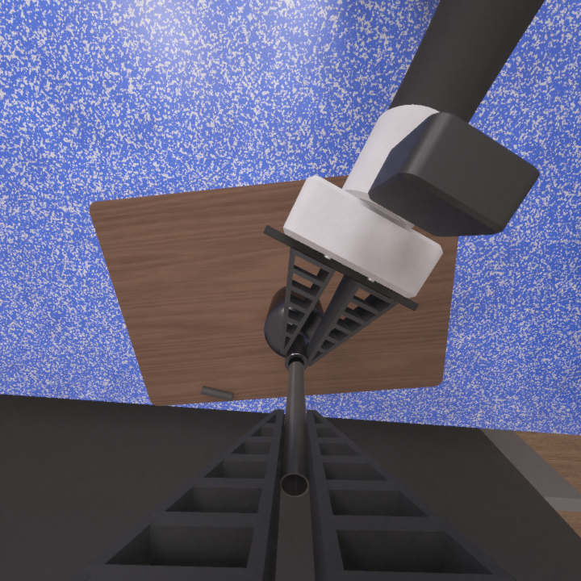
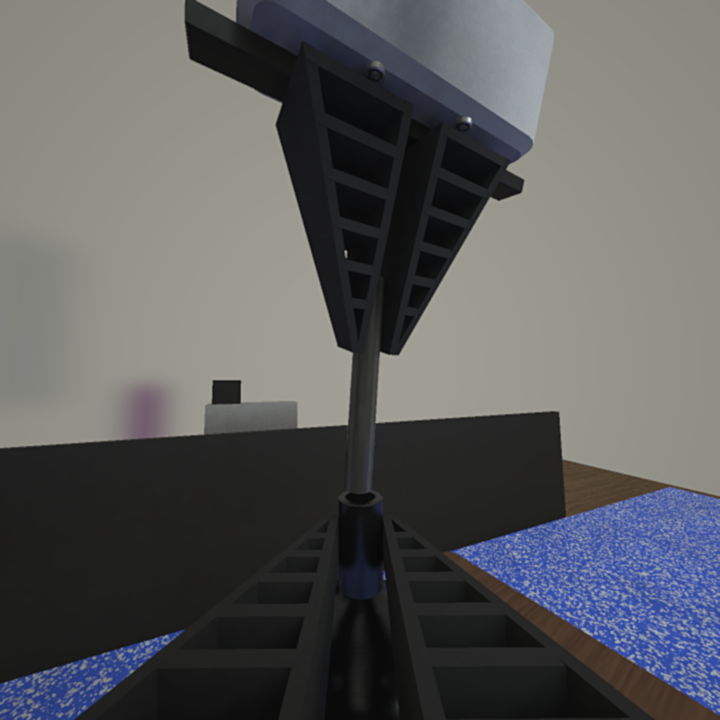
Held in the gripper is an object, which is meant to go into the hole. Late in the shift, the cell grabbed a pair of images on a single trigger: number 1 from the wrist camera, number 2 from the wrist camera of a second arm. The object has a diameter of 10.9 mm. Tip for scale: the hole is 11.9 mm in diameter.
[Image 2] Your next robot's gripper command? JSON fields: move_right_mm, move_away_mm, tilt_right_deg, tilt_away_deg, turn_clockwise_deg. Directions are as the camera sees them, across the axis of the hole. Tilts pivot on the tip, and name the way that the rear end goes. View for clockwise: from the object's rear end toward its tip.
{"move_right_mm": 1.0, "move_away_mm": -1.5, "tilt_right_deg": -4, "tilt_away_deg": 6, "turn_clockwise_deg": 0}
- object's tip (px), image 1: (296, 368)
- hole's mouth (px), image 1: (296, 363)
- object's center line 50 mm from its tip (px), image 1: (295, 419)
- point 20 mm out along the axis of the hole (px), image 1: (296, 382)
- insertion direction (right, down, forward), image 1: [0.02, -0.30, 0.95]
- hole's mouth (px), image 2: (360, 496)
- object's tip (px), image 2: (357, 487)
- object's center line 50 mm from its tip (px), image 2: (365, 361)
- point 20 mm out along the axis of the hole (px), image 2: (360, 443)
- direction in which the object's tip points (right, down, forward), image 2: [-0.06, 1.00, -0.01]
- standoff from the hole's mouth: 2.9 mm
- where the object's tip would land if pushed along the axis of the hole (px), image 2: (357, 494)
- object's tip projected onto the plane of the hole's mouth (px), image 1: (296, 365)
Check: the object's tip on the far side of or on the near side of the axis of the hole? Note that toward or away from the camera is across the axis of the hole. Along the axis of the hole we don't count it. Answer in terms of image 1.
far side
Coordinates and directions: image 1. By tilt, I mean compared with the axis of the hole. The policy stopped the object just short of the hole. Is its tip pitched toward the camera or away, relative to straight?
Its tip is pitched away from the camera.
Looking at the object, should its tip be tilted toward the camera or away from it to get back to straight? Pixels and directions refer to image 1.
toward
